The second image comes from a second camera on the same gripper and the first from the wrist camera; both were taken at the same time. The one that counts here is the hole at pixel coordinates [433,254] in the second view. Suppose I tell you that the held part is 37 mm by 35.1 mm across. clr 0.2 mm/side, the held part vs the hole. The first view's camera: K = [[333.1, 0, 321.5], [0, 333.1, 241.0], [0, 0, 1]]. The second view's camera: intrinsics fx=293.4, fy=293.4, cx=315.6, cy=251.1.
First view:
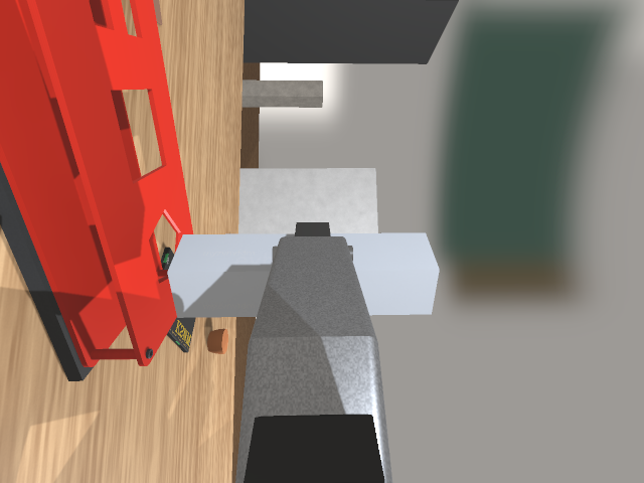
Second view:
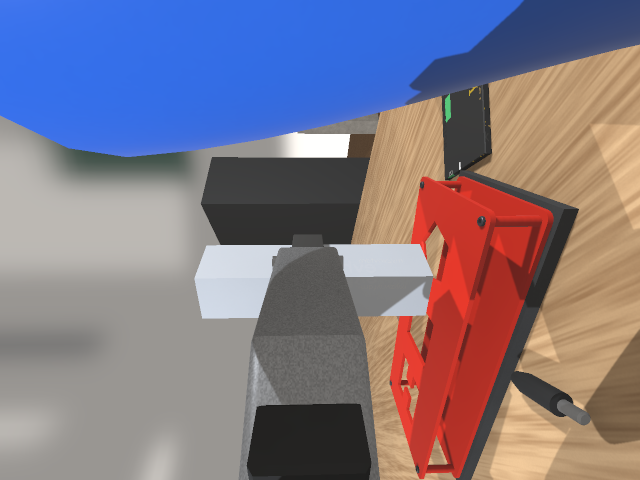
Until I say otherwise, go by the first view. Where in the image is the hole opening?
x=167, y=247

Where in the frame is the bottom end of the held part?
x=185, y=276

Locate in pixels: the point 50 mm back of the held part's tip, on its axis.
x=293, y=275

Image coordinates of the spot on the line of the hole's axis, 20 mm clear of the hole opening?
x=204, y=247

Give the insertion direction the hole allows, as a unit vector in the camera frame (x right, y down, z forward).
[-1.00, 0.01, -0.03]

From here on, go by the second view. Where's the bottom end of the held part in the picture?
x=418, y=280

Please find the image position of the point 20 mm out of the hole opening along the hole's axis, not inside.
x=401, y=254

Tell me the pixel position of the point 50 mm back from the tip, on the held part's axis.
x=324, y=280

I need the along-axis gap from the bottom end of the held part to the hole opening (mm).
20.3 mm

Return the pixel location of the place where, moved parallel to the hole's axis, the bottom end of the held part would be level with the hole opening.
x=455, y=279

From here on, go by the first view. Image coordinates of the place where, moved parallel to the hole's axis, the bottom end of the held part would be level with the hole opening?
x=140, y=276

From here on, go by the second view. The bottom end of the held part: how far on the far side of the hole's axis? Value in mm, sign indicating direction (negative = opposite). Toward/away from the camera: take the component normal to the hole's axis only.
-27.2

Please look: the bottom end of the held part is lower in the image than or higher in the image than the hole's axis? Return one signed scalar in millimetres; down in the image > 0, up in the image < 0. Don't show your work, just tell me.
+14.9

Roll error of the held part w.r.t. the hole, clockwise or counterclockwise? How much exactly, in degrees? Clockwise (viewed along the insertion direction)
0°

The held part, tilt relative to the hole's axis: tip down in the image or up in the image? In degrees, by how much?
0°
